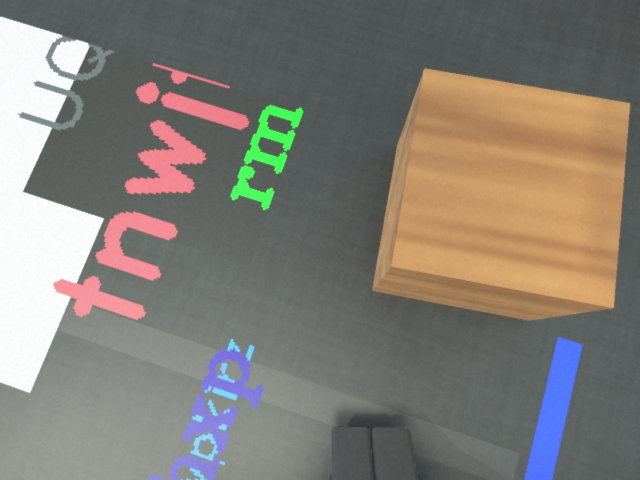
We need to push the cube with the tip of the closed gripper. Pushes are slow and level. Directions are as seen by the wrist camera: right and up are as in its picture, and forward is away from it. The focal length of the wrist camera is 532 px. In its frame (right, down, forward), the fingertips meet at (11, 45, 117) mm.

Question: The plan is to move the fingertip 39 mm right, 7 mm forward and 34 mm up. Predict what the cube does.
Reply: It slides, and turns counterclockwise by about 25° (seen from above).
